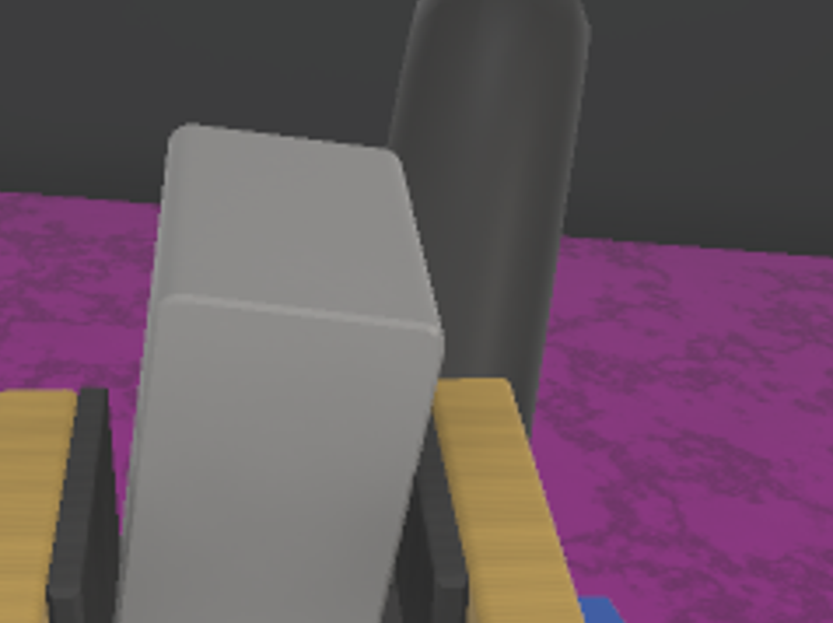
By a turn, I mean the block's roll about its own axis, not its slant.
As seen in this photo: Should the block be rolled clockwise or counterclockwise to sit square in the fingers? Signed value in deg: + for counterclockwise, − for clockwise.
9

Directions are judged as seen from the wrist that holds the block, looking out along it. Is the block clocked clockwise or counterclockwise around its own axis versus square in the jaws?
Clockwise

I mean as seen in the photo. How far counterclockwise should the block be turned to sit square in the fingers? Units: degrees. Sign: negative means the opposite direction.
9

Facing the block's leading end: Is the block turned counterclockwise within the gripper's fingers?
Yes
